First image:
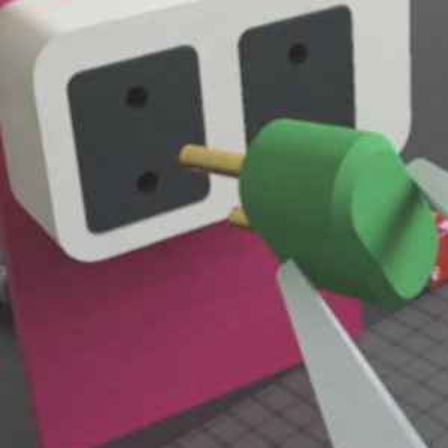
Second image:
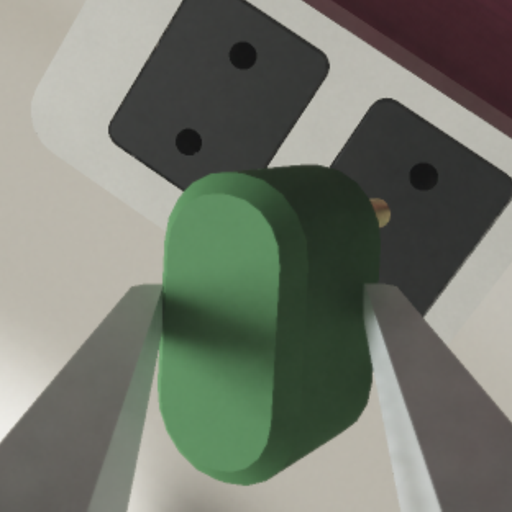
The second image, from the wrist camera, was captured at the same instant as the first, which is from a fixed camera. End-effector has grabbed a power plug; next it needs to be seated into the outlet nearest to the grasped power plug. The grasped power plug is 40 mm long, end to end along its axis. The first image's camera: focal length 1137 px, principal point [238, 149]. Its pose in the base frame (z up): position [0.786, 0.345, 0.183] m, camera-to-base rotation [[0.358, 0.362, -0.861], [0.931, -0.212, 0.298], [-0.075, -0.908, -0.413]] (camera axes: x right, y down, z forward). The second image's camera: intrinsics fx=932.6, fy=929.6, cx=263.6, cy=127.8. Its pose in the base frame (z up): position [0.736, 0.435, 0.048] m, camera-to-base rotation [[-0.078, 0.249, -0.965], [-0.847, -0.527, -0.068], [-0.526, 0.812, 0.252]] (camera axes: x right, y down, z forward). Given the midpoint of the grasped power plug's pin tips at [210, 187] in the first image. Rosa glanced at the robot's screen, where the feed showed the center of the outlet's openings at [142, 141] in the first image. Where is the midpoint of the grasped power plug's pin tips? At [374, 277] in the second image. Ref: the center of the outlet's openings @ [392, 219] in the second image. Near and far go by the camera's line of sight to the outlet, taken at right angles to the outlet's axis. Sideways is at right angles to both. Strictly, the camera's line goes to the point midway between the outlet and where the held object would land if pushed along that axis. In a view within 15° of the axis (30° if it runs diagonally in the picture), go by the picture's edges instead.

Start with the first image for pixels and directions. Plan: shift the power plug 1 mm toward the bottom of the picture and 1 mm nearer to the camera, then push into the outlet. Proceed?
No. That move goes the wrong way. Swing the power plug's rear end 19° toward the bottom of the picture and 11° nearer to the camera, pivoting on its leading end. Turn it 32° clockwise, as seen from its rear end. Shift the power plug 1 mm toward the bottom of the picture and 1 mm further from the camera. Then push it straight in.
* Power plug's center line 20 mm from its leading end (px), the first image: [298, 205]
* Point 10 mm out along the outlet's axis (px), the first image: [164, 157]
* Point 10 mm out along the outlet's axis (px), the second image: [388, 235]
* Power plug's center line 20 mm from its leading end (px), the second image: [306, 301]
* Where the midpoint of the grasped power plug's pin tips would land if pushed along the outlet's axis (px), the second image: [390, 224]
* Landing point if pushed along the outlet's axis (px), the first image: [141, 136]
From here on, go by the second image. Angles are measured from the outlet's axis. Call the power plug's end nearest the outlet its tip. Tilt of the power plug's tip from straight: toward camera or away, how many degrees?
Away, 2°
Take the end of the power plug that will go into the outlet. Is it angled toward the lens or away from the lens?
Away from the lens
